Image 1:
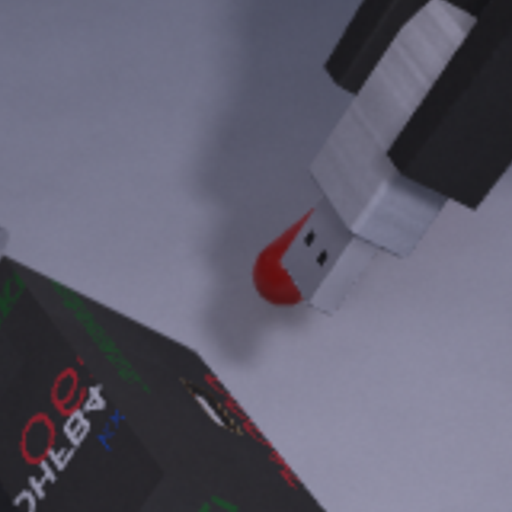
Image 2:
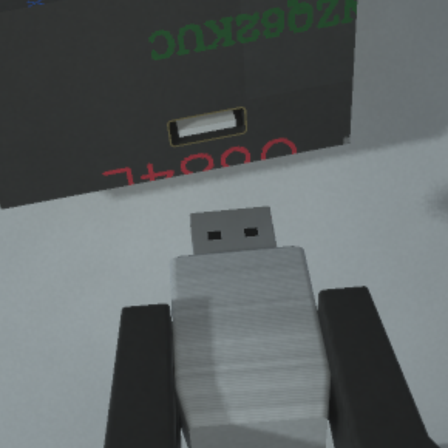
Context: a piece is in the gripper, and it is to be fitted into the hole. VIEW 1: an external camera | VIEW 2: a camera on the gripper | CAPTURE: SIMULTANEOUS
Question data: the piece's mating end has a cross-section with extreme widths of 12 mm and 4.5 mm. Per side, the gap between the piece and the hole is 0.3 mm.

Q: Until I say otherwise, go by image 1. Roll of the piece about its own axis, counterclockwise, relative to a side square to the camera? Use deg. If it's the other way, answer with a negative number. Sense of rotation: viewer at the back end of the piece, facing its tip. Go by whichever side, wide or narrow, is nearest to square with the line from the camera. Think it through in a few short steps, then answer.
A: Across its tip, its midline runs from (292, 282) to (318, 294)
Square to the camera, that would run from (291, 279) to (319, 298)
So it's rolled about 33° counterclockwise
Answer: 33
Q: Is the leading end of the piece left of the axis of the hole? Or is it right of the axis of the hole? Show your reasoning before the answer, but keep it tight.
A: Tip at (305, 288), hole at (211, 406)
Gap along the axis ≈ 20.4 mm
Pushed straight in, it lands at (221, 411)
Its miss has a component of 11.5 px right
Scale that way ≈ 7.26 px/mm
Offset = 11.5 / 7.26 = 1.6 mm
Answer: right
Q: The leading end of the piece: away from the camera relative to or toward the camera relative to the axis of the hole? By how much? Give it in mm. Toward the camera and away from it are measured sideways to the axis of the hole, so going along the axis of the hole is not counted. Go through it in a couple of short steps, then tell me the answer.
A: Image 1: tip at (305, 288), hole at (211, 406)
Image 2: tip at (230, 220), hole at (207, 127)
Let g be the gap along the axis, d the offset away from image 1's camera, and s the offset to the right in image 1
s ≈ 1.6 mm
In image 1 it looks 20.2 mm out along the axis: 0.98 g + 0.21 d = 20.2
In image 2 it looks -0.3 mm across the axis (right is positive): 0.74 d - 0.67 s = -0.3
Solving: g = 20.4 mm, d = 1.0 mm
Answer: away, 1.0 mm
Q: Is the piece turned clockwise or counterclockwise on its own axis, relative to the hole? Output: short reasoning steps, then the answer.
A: Across its tip, its midline runs from (292, 282) to (318, 294)
Matched to the hole, that would run from (292, 283) to (318, 294)
So it's rolled about 2° clockwise
Answer: clockwise
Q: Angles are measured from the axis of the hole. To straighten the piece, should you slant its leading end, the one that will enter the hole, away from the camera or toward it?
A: toward
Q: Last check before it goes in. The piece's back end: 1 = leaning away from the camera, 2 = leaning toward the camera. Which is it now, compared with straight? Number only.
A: 2
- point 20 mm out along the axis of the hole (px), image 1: (293, 285)
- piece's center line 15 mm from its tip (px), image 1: (368, 196)
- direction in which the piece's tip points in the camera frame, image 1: [-0.51, 0.72, 0.47]
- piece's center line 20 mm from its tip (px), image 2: (242, 316)
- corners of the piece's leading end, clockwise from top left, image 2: (189, 212), (269, 204), (269, 227), (191, 234)
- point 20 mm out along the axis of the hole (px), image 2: (229, 209)
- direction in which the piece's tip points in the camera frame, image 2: [-0.02, -0.72, 0.69]
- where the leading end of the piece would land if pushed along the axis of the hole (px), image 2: (207, 136)
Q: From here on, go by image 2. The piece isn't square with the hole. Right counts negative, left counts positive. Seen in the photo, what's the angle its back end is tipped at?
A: 5°
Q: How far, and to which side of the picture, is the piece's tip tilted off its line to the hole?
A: 5° to the right
